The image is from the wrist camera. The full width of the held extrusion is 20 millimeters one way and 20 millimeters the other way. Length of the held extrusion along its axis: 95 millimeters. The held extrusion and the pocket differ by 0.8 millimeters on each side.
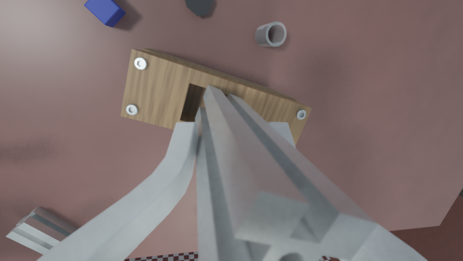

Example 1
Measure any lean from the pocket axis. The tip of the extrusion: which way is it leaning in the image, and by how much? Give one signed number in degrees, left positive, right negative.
2.2°

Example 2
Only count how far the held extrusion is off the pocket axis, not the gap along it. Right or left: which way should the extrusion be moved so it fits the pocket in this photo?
left

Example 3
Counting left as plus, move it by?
8 mm

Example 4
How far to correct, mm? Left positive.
8 mm

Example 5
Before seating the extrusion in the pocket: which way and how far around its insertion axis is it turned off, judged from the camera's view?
clockwise 5.3°

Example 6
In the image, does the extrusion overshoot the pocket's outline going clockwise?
Yes.

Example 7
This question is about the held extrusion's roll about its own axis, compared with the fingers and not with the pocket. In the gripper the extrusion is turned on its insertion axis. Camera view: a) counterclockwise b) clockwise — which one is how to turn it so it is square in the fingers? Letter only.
a

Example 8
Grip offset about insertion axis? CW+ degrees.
+23.8°
